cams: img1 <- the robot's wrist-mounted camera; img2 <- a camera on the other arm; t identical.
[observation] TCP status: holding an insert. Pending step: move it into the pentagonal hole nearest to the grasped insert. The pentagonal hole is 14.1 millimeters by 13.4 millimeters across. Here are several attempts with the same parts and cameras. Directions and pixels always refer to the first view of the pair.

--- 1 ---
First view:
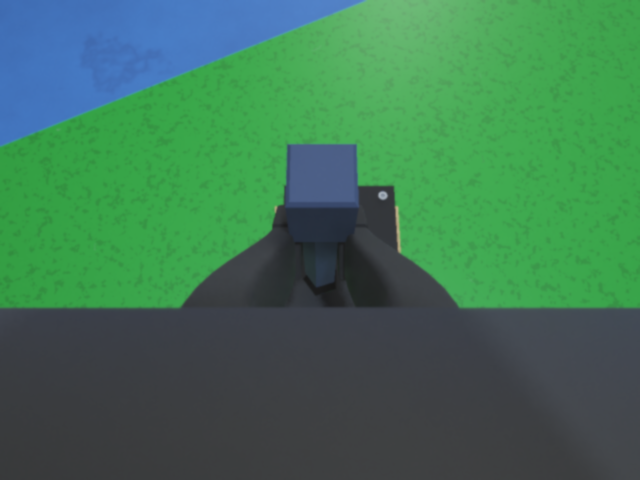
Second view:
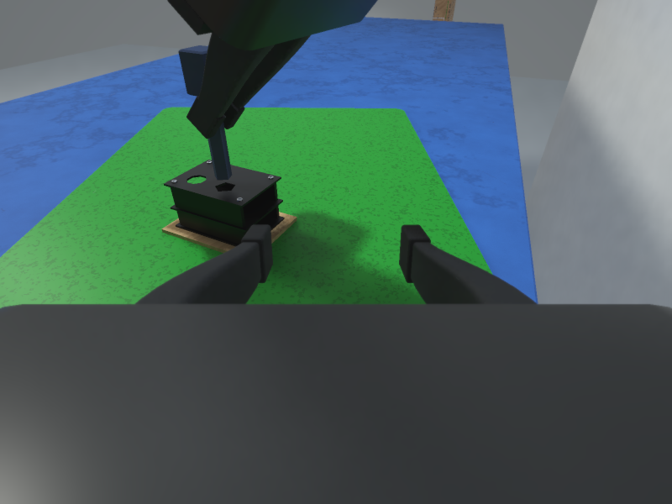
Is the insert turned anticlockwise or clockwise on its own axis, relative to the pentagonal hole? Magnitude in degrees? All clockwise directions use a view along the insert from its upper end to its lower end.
0°
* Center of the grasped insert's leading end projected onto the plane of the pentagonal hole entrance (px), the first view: [321, 278]
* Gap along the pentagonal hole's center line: 8.1 mm

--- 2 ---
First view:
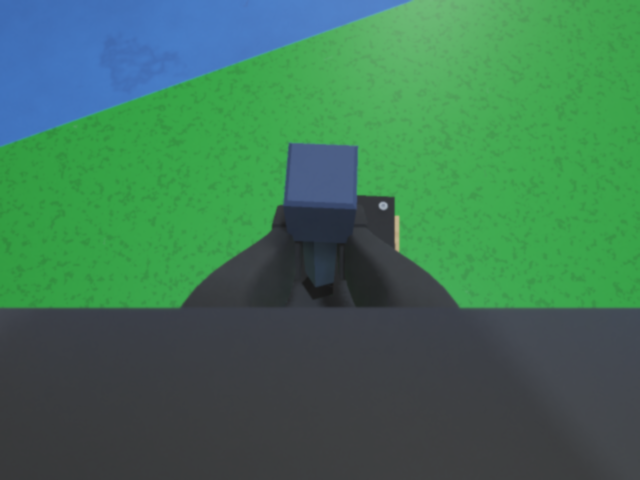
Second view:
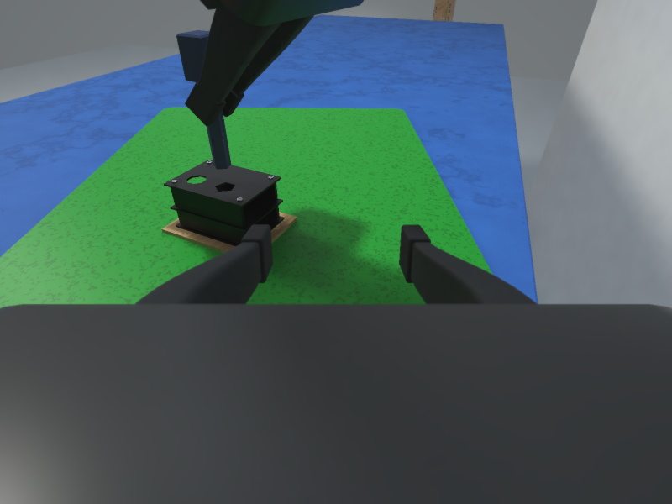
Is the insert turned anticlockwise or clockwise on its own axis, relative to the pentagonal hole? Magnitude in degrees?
0°
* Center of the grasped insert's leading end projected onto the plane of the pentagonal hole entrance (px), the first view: [321, 284]
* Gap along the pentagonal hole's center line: 16.0 mm

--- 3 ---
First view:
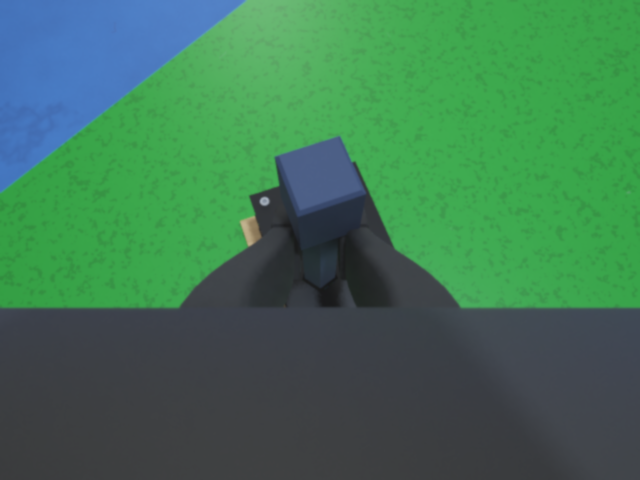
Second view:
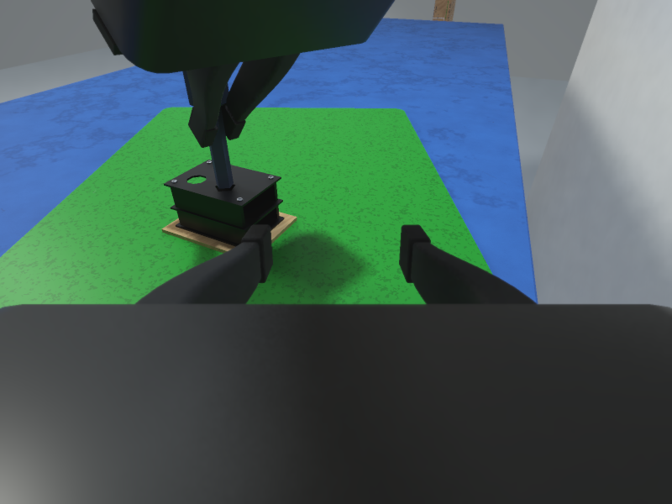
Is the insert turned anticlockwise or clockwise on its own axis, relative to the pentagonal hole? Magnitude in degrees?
0°
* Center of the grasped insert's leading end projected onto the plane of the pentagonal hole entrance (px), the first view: [319, 274]
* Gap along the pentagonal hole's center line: 1.6 mm

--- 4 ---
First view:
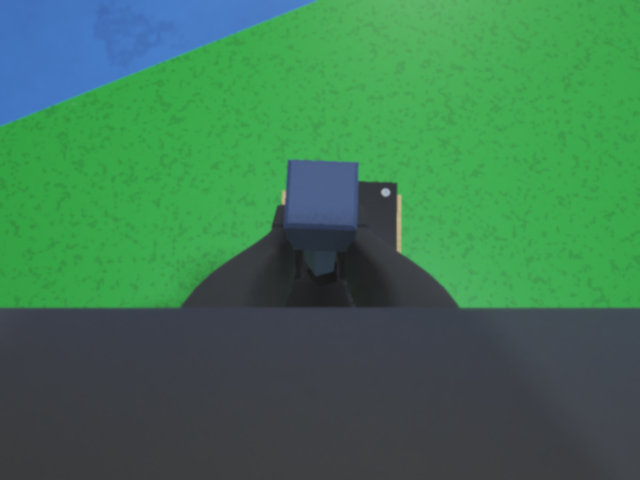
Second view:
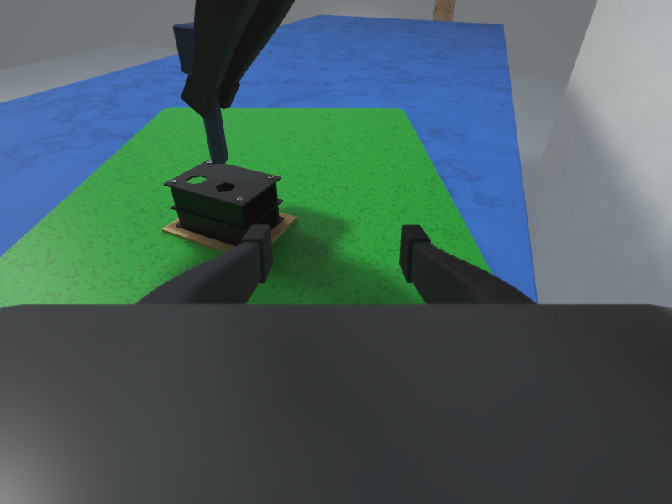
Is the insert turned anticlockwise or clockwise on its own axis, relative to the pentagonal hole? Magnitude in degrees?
0°
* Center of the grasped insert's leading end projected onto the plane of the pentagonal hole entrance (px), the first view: [321, 271]
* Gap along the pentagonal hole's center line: 20.5 mm
